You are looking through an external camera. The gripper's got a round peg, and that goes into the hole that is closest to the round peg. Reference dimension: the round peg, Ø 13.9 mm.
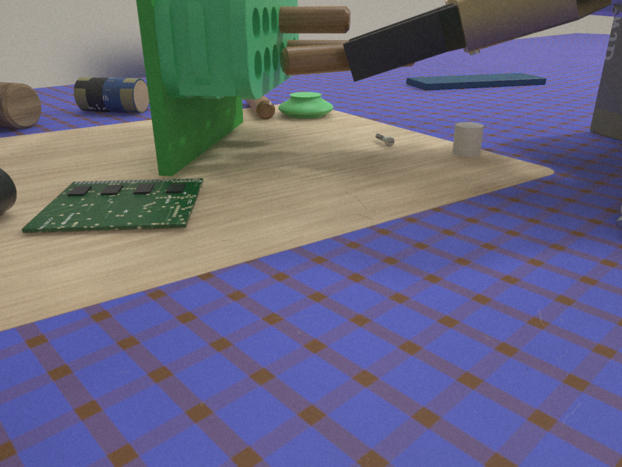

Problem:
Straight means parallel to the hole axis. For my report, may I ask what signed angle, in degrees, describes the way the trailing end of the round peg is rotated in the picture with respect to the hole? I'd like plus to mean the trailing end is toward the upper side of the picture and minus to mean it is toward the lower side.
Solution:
+4°
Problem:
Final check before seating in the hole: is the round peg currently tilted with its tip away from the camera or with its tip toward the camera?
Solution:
It is tilted with its tip 24° toward the camera.
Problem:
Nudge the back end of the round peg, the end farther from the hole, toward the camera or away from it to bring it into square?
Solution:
Toward the camera
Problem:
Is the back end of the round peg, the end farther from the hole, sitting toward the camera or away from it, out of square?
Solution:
Away from it
